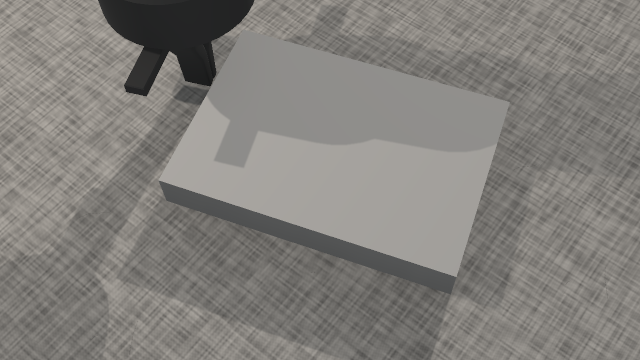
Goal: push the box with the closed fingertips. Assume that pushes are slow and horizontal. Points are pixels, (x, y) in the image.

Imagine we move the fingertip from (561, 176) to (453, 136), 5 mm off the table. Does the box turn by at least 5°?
Yes
